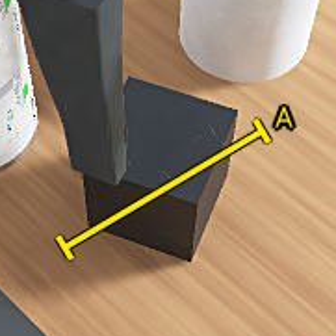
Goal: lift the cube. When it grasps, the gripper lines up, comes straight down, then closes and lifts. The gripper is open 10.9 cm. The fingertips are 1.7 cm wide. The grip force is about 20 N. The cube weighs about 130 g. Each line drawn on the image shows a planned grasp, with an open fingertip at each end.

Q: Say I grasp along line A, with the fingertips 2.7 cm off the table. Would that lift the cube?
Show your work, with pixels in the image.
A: Open fingertips: (64, 247) and (262, 131)
Way in: clear.
The fingers overlap it by 2.5 cm from their tips.
Width at the pads: 6.5 cm
Once gripped, the pads press on it about 15° from head-on.
Weight: about 130 g
Center of mass: (160, 170), 1.1 cm horizontally from the middle of where it's gripped
The pads can hold that.
Answer: Yes.
